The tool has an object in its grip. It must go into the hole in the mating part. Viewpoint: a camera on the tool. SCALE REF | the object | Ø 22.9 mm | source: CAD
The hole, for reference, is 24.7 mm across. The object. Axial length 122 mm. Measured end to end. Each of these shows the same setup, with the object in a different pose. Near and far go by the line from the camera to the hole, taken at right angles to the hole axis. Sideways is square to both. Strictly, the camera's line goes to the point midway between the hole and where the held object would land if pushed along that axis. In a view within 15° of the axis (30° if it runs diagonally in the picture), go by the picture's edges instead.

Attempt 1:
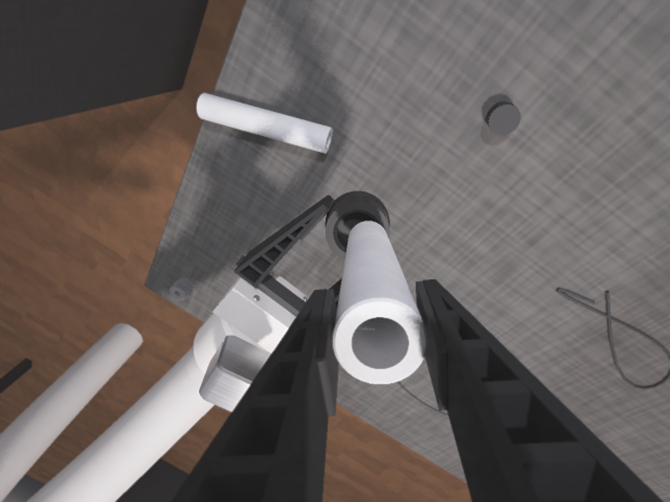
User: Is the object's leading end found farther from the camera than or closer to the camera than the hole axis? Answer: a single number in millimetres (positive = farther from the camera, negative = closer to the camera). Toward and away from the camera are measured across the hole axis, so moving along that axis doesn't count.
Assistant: +3.4
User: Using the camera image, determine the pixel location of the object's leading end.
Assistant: (367, 240)
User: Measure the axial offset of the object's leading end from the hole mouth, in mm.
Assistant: 4.0

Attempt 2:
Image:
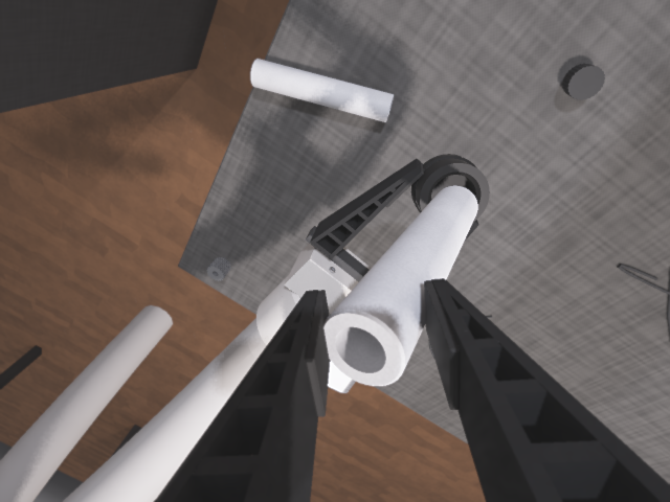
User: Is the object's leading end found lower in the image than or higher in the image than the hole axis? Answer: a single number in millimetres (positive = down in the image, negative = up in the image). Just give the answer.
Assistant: +2.1
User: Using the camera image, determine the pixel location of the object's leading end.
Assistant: (454, 207)
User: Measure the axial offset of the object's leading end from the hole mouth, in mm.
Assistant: 11.6

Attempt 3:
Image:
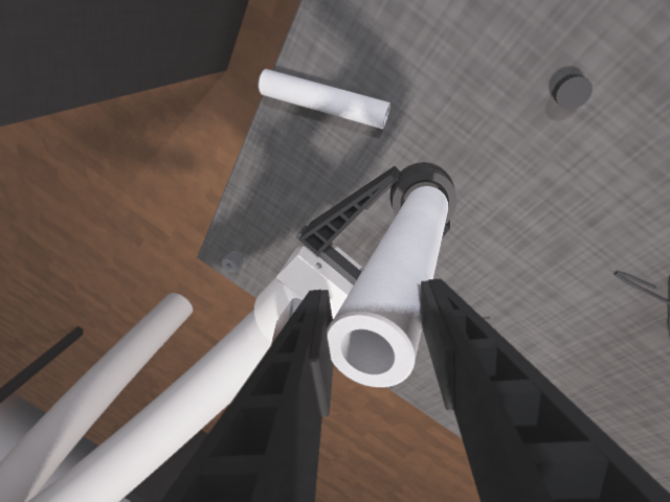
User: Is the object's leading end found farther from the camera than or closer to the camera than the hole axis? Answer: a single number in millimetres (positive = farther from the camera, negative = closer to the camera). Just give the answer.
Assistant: -4.1
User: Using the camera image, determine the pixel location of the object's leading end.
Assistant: (426, 207)
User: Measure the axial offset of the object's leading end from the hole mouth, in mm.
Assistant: 21.4

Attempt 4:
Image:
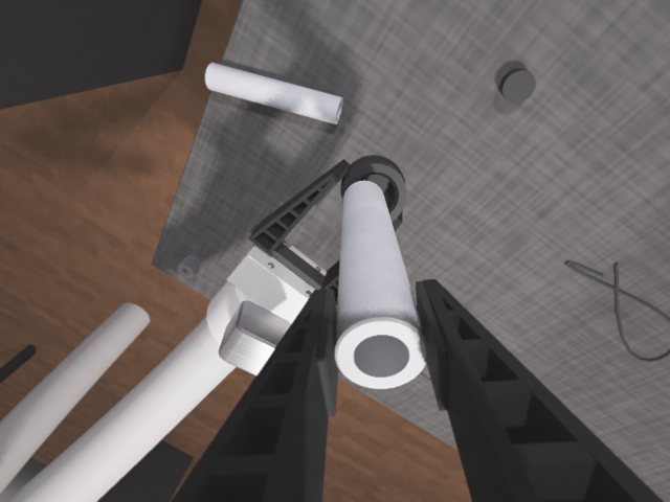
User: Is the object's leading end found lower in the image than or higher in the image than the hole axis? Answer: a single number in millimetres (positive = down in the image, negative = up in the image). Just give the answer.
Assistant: -0.3
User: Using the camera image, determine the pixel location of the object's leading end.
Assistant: (363, 200)
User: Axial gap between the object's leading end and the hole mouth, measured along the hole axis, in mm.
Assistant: Unclear from nearly end-on: roughly 6 to 28 mm. A look from the side would help.

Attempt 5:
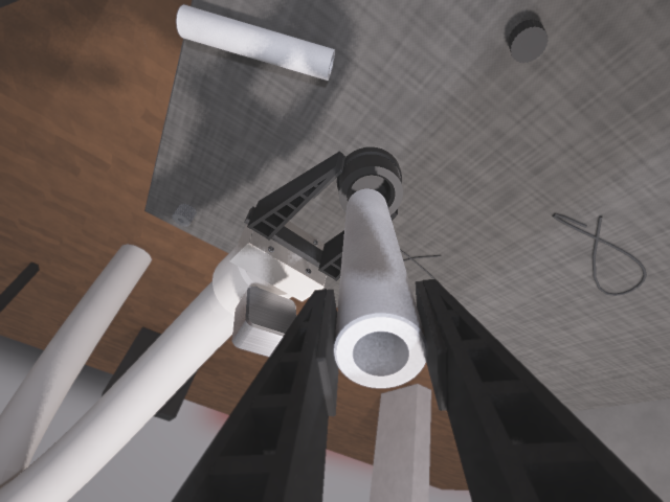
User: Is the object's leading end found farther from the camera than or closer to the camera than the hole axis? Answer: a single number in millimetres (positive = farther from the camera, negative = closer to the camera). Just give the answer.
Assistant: 0.0
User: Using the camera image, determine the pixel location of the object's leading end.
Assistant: (366, 208)
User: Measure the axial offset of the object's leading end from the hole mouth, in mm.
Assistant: 13.5
